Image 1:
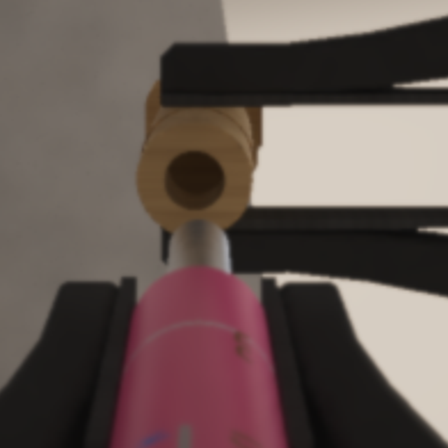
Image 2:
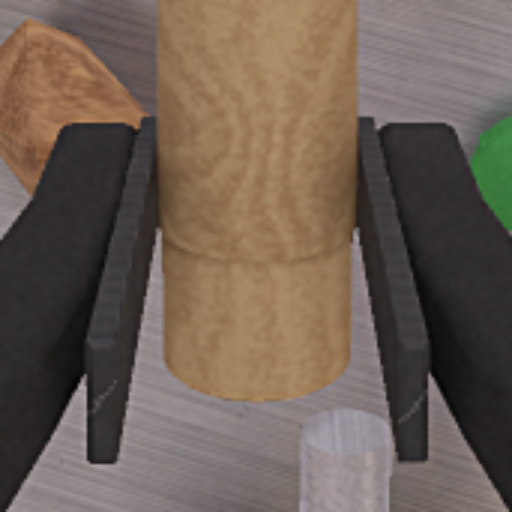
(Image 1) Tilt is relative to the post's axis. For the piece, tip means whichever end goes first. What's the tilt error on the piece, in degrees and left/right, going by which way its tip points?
1.7° left
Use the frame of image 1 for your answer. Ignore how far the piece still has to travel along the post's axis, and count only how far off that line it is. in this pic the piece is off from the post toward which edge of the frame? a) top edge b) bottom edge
a
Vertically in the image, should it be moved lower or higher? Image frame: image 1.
Lower
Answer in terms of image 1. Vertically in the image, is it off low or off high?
High
